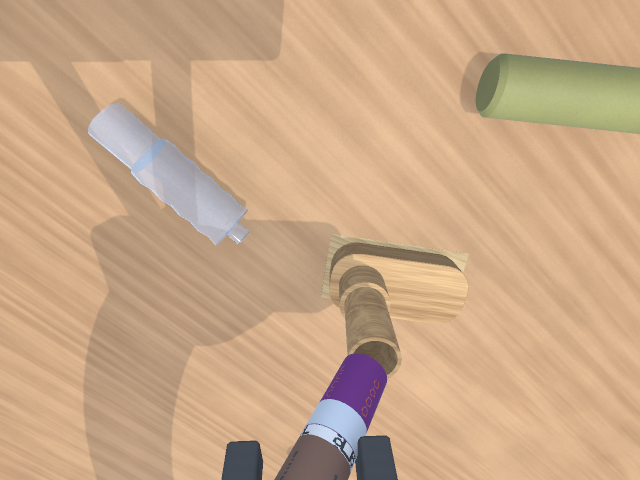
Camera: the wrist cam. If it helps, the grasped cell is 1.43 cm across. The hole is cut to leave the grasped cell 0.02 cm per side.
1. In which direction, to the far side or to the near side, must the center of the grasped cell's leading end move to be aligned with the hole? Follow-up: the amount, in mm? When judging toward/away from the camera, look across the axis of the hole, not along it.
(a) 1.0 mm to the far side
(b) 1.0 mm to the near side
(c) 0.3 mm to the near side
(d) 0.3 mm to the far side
a
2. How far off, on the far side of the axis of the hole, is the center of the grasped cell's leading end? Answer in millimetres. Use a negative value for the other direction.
-1.0
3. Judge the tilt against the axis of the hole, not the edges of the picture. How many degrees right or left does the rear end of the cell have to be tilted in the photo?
26° right.
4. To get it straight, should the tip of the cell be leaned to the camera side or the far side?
Lean it 2° to the far side.
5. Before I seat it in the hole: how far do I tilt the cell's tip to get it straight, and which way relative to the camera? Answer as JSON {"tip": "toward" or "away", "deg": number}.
{"tip": "away", "deg": 2}
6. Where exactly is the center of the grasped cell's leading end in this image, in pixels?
[364, 371]
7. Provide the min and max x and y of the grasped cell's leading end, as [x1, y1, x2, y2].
[343, 352, 387, 389]
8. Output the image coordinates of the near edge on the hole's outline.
[371, 341]
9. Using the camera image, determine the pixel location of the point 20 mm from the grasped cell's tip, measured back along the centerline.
[338, 425]
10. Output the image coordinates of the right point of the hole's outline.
[397, 357]
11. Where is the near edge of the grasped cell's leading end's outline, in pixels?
[361, 352]
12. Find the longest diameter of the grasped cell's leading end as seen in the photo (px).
48
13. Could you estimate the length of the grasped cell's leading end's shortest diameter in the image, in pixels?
31
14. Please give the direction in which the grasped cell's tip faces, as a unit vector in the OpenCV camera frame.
[0.45, -0.39, 0.80]
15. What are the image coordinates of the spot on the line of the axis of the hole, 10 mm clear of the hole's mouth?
[378, 382]
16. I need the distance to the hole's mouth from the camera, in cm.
11.7 cm
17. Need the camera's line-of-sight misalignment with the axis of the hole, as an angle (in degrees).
39
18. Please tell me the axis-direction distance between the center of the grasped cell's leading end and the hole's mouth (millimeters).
5.8
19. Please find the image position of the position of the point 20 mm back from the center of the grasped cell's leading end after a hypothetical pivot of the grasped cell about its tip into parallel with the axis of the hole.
[372, 427]
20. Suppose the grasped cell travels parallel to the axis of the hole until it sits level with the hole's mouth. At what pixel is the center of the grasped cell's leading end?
[363, 358]
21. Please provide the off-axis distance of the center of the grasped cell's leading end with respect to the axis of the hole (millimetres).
3.7
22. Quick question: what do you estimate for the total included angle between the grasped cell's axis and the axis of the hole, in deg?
26
